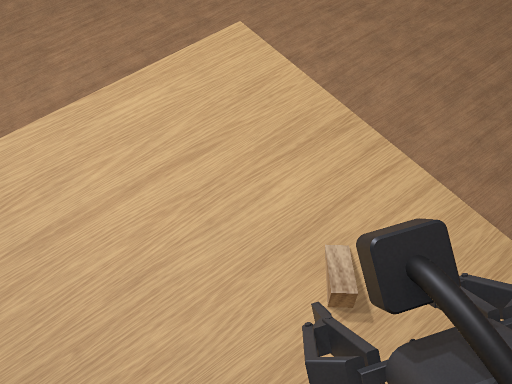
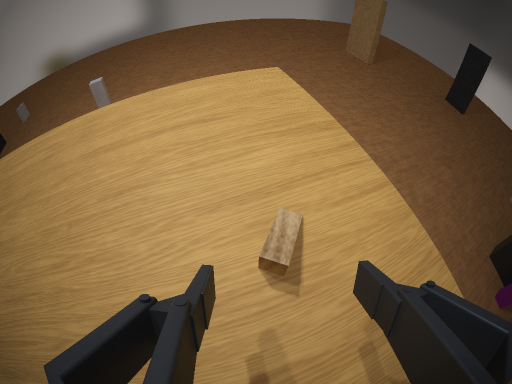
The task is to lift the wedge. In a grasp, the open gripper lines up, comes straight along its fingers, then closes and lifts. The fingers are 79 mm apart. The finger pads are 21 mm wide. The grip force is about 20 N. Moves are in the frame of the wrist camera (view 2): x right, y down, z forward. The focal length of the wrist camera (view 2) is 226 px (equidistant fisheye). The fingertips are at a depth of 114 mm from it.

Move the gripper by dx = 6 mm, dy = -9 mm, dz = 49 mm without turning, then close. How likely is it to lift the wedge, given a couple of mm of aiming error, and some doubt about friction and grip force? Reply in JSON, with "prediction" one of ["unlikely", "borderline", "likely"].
{"prediction": "borderline"}

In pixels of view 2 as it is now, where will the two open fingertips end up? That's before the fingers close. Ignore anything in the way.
[234, 245] and [338, 243]

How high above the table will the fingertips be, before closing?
32 mm
